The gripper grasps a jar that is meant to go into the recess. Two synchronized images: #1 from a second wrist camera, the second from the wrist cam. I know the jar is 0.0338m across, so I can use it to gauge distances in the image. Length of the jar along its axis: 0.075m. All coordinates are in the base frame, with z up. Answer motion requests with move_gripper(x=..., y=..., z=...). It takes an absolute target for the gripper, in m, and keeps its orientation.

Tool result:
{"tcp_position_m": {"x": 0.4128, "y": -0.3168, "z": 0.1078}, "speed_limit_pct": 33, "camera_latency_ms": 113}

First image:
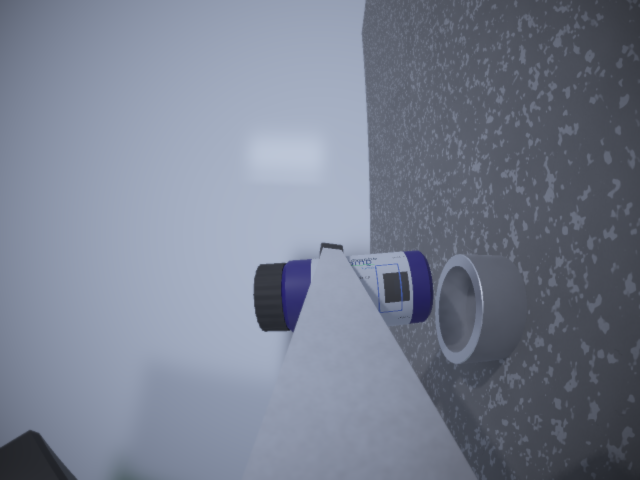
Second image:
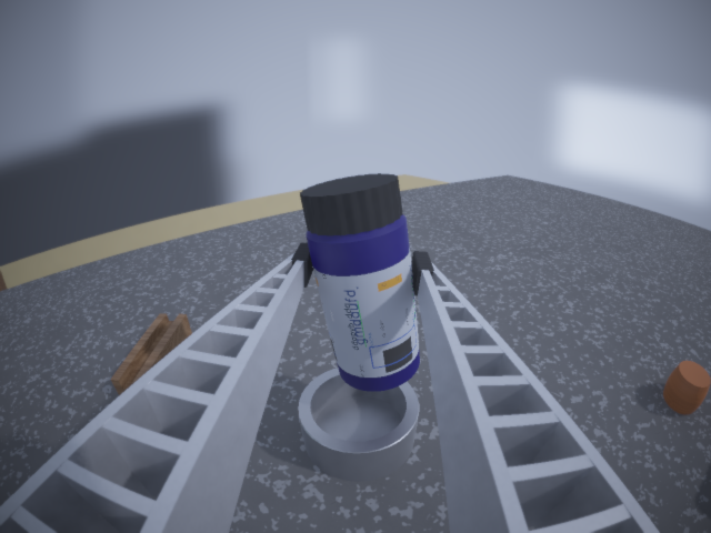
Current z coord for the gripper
0.1078 m
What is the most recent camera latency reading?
113 ms
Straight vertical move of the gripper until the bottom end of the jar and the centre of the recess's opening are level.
move_gripper(x=0.4128, y=-0.3168, z=0.0917)
